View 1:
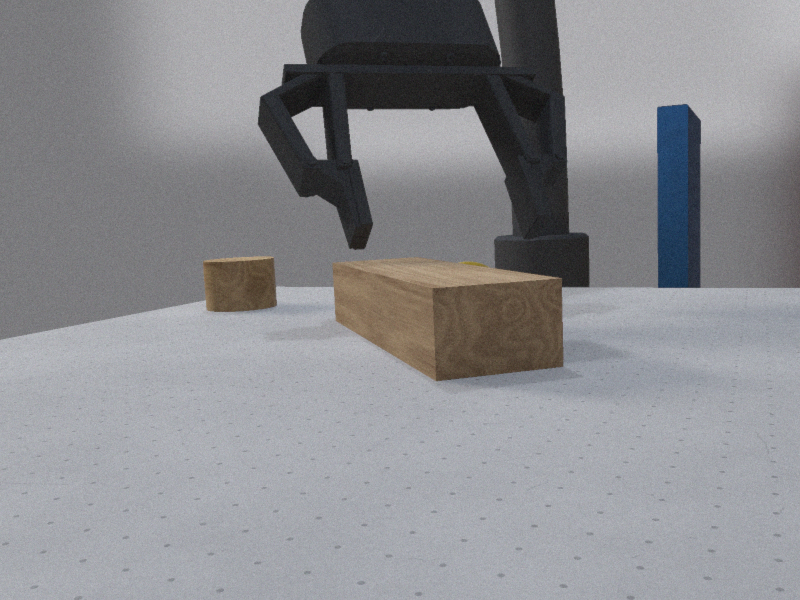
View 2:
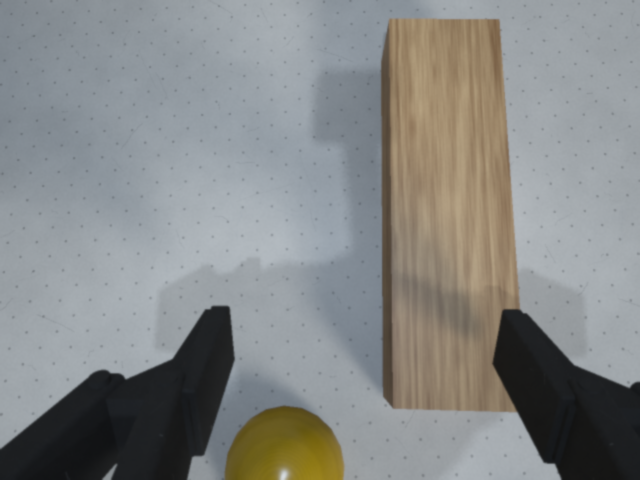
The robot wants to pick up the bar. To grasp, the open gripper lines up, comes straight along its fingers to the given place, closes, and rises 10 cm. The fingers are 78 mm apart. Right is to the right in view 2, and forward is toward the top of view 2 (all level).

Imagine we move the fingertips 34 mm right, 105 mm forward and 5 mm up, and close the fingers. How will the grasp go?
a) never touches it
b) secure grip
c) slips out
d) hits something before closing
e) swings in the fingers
a
